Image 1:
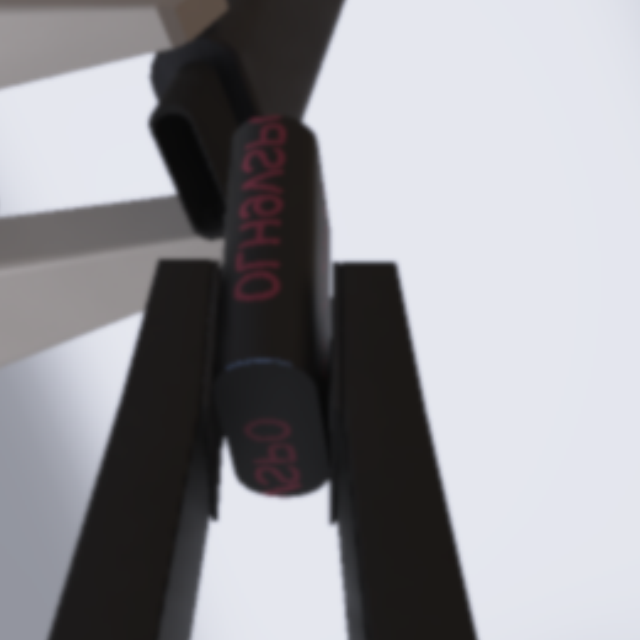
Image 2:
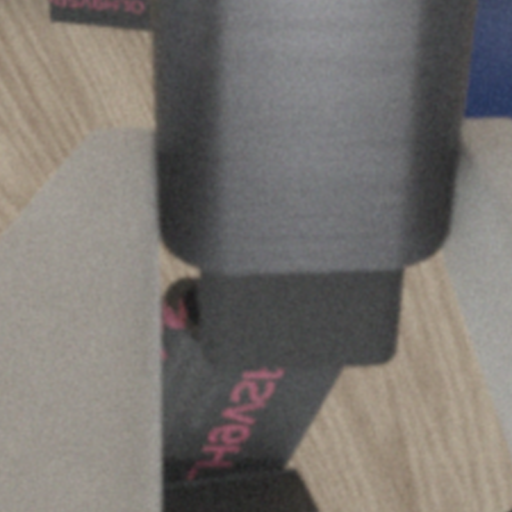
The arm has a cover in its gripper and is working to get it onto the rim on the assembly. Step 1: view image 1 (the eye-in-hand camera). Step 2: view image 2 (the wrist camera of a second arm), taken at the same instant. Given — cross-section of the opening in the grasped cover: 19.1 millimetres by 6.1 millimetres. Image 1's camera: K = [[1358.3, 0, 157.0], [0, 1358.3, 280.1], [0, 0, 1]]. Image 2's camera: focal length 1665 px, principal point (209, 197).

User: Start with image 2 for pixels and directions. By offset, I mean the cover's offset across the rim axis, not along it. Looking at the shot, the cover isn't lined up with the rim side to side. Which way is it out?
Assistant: Left

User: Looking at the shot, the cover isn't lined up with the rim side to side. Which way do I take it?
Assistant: Right

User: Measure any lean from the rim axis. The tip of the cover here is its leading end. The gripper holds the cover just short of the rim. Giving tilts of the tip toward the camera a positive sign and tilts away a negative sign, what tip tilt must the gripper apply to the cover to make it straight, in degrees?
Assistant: +2.2°

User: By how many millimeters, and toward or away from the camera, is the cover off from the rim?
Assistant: 12.0 mm away from the camera.

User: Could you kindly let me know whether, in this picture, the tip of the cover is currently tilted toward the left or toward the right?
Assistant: The tip is tilted toward the right.

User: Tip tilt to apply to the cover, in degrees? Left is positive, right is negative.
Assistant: +20.0°
